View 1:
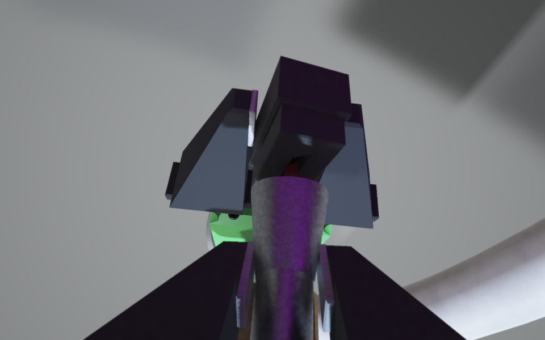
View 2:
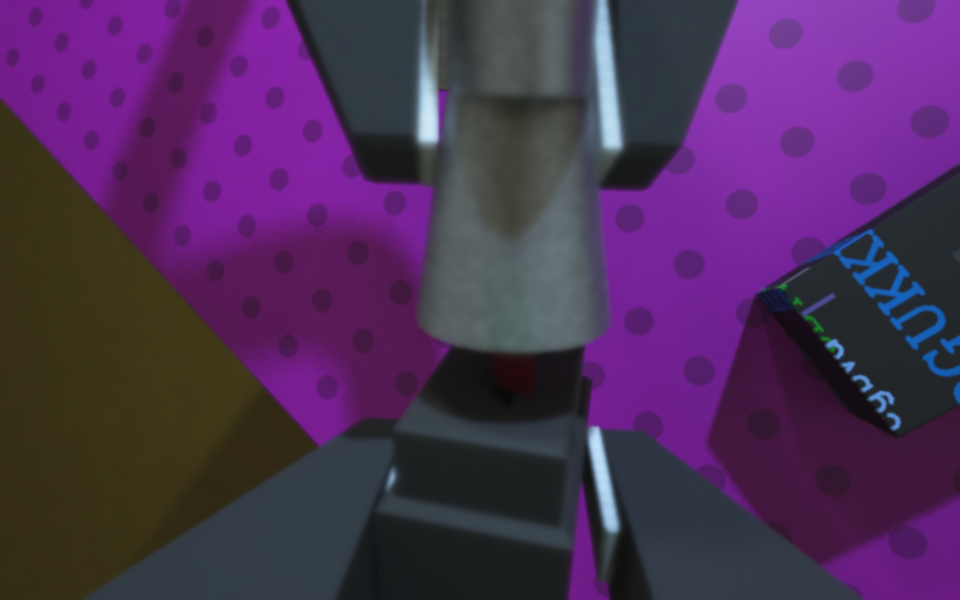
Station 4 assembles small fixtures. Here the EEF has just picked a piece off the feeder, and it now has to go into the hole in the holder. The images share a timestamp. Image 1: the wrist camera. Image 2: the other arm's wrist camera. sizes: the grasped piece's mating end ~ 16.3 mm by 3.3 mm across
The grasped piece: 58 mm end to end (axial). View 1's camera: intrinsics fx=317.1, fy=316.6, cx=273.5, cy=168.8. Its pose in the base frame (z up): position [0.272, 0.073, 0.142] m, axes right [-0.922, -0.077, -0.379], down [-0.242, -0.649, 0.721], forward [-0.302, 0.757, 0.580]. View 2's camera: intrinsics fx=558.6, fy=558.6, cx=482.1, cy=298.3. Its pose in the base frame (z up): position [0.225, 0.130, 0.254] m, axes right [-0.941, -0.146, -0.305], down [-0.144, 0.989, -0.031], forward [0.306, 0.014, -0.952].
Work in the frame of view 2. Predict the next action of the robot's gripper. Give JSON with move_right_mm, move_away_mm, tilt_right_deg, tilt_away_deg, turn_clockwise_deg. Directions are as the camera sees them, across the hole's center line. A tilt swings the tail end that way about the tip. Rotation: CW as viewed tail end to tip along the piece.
{"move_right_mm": 0.2, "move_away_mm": 1.7, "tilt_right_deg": 1, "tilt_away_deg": -1, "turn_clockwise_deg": 18}
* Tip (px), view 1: (290, 176)
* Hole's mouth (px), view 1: (292, 169)
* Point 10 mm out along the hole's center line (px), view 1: (291, 203)
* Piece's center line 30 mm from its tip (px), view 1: (284, 290)
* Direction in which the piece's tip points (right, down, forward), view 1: [0.07, -0.85, 0.52]
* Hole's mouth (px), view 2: (508, 366)
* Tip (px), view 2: (507, 362)
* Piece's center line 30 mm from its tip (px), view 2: (516, 77)
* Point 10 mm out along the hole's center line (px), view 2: (512, 285)
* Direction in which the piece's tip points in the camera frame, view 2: [-0.01, 0.94, 0.33]
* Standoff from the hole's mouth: 1.3 mm
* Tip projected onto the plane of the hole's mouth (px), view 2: (506, 373)
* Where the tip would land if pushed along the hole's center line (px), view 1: (290, 172)
